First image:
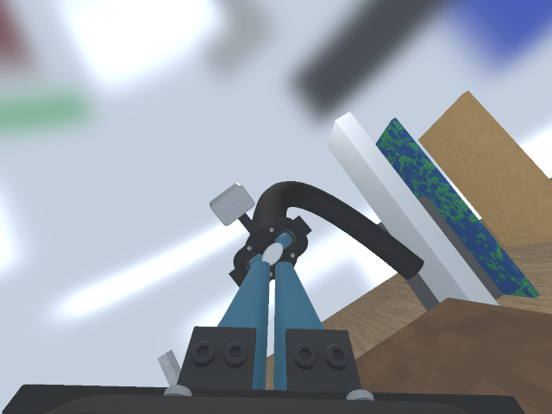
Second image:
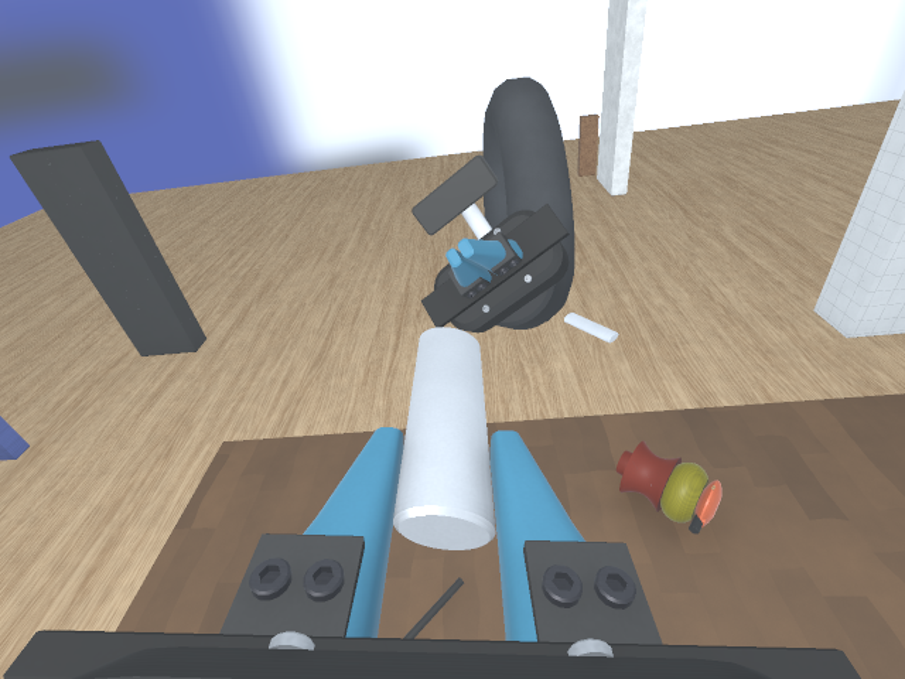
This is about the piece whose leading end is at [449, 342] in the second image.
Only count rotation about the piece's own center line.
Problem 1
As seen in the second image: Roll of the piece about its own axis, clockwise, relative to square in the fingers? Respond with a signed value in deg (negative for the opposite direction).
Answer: 11.1
